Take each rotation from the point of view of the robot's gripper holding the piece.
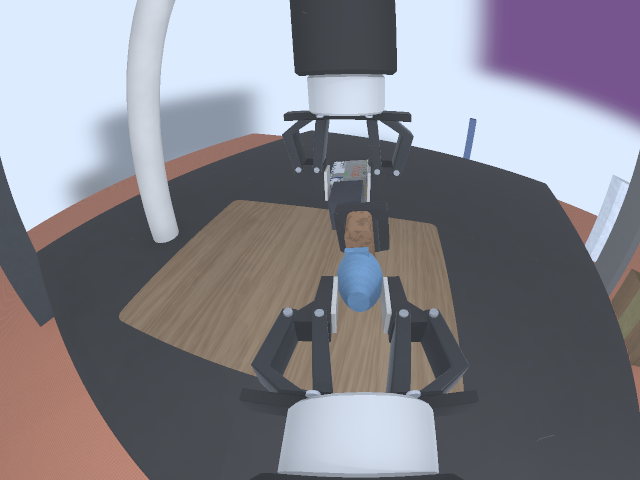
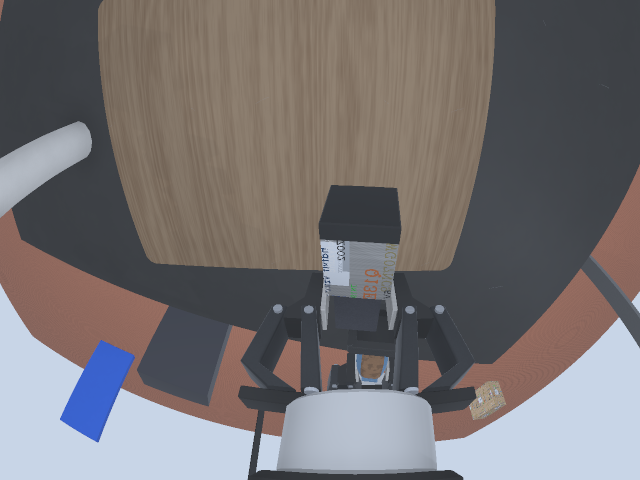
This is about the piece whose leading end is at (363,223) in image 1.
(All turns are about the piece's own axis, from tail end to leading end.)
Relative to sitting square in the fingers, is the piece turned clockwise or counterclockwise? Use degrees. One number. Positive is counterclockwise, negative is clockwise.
7
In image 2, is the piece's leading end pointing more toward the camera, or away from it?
toward
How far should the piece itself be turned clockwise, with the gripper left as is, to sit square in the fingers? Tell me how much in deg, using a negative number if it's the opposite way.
7
